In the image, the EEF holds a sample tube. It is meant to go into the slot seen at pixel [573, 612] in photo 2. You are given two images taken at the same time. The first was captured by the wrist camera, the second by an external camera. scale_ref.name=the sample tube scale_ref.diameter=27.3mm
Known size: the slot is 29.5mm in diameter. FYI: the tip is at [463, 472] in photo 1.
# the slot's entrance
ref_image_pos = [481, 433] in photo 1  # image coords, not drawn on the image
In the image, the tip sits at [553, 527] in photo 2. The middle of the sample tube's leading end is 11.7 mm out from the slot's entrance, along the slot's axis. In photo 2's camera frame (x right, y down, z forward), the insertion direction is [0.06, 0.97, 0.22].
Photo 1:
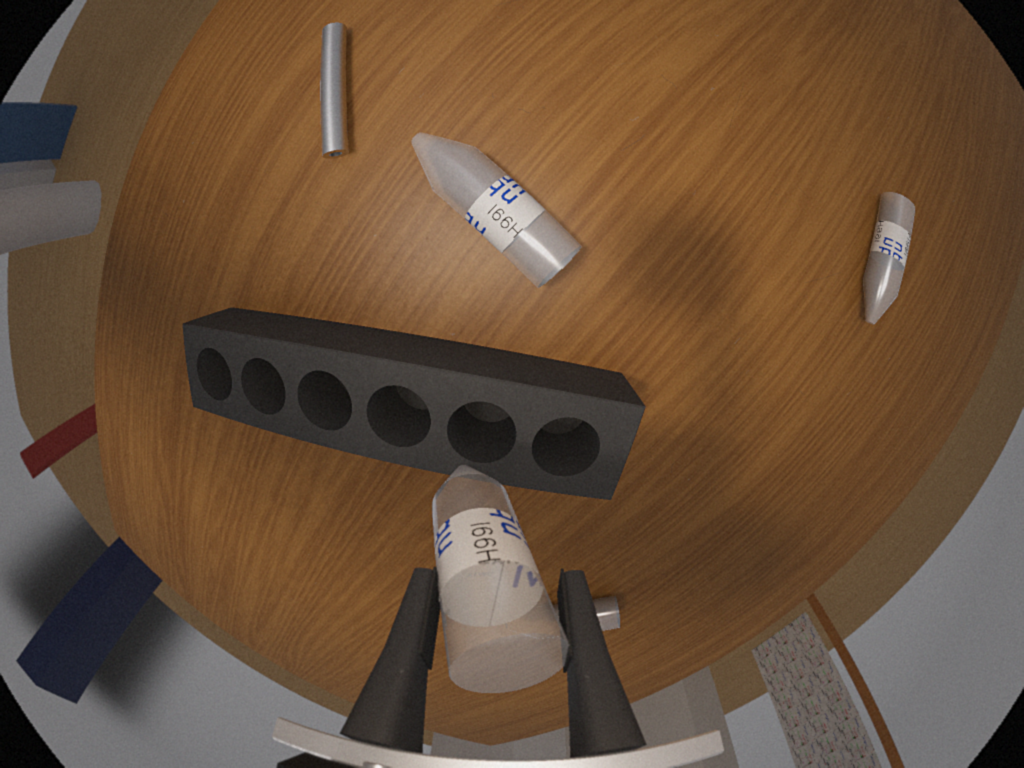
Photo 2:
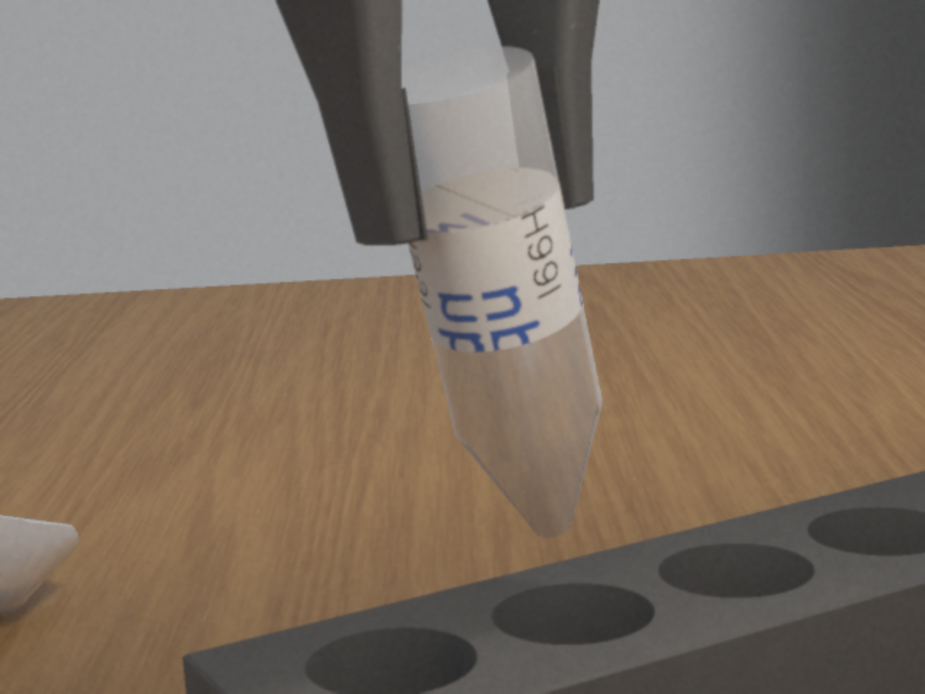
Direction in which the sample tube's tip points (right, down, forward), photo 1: [-0.23, -0.30, 0.93]
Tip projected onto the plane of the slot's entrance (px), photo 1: [467, 457]

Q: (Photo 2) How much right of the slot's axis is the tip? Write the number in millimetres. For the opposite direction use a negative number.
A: -2.9

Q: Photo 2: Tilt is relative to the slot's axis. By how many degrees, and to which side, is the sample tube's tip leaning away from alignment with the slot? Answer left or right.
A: 8 degrees, right
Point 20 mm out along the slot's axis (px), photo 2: [568, 506]

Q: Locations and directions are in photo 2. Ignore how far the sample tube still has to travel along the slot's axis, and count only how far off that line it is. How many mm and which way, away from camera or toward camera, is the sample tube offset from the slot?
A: 13.2 mm away from the camera.

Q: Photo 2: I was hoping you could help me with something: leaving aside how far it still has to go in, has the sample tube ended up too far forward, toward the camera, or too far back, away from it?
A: back
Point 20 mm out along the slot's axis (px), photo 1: [475, 459]

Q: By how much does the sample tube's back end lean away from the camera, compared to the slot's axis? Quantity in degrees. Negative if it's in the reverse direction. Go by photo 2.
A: -13
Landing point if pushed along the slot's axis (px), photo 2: [555, 586]

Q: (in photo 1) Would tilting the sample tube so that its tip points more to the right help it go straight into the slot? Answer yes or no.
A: yes
